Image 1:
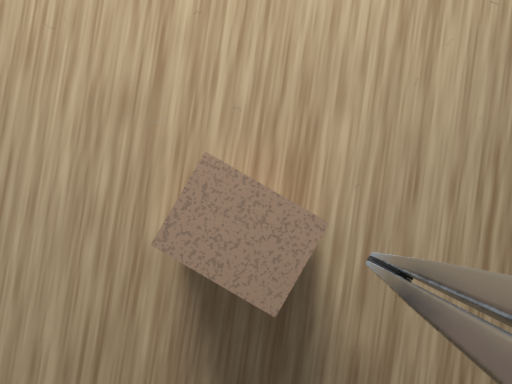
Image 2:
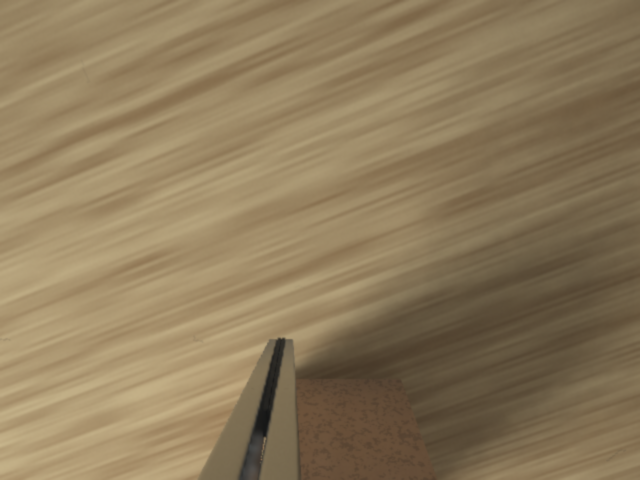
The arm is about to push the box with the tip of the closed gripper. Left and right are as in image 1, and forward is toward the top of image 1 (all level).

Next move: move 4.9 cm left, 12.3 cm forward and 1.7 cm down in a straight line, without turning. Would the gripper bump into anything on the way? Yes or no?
No
